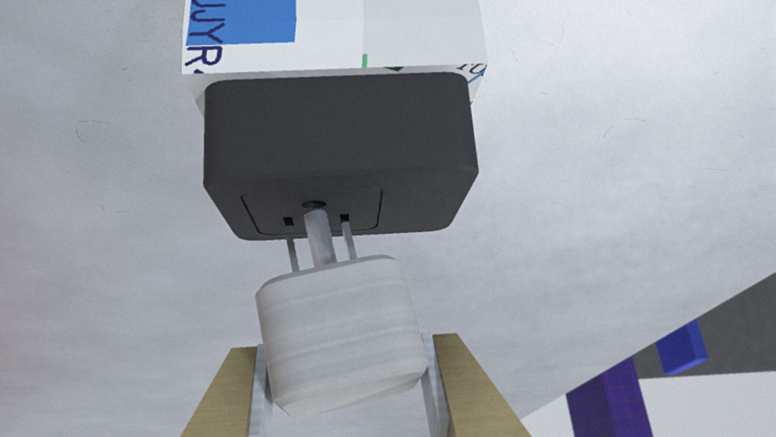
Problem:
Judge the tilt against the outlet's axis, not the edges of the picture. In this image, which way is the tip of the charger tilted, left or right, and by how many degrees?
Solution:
Left, 9 degrees
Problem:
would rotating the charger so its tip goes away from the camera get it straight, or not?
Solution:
no
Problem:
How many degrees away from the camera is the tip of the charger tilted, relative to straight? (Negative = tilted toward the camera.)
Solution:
6°
